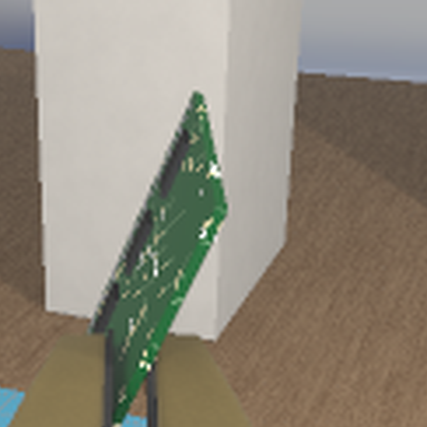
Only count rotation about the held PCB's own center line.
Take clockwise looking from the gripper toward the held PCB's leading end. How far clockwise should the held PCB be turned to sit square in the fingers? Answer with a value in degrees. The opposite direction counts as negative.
-22

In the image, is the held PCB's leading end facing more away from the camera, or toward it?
Away

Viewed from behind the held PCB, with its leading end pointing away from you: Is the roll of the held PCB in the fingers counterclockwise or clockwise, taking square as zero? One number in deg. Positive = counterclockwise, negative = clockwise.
-22

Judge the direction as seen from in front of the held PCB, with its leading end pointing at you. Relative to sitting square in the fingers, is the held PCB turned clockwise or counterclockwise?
Counterclockwise

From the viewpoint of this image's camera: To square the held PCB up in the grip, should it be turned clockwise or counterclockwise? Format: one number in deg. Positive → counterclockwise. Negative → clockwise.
22
